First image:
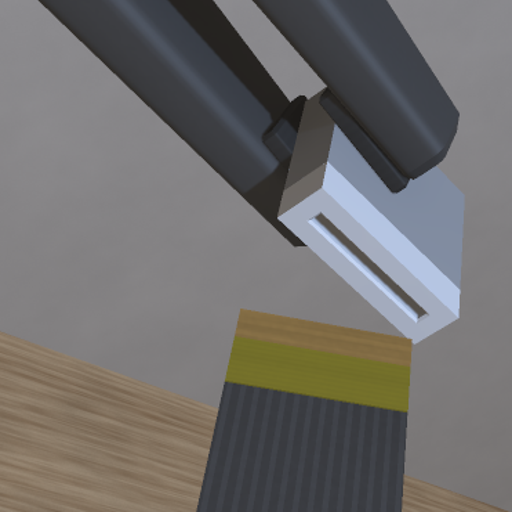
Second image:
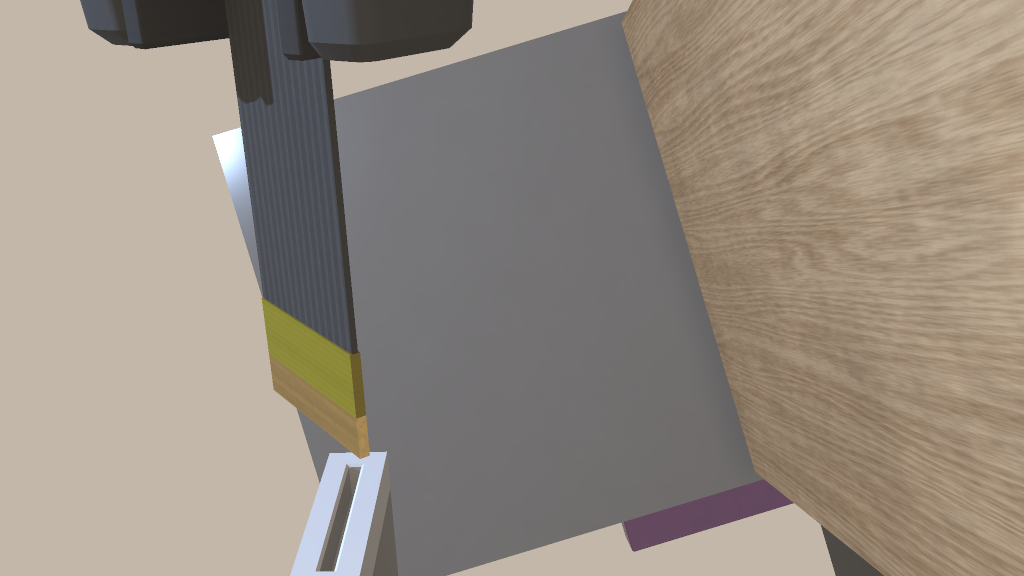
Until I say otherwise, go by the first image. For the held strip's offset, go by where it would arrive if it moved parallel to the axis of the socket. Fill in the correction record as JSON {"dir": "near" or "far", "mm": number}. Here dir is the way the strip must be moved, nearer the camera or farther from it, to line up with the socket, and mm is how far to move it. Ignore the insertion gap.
{"dir": "far", "mm": 3.4}
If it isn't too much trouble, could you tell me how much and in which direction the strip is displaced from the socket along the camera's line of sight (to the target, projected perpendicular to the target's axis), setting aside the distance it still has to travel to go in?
3.4 mm toward the camera
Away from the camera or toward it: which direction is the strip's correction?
Away from the camera.
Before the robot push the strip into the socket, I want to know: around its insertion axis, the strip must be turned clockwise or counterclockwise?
Clockwise
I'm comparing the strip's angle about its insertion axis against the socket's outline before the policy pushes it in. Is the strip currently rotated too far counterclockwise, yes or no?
Yes.
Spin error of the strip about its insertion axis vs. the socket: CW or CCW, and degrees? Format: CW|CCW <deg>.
CCW 38
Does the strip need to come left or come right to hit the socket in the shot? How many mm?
Right, 3.7 mm
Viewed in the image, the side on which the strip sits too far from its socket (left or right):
Left
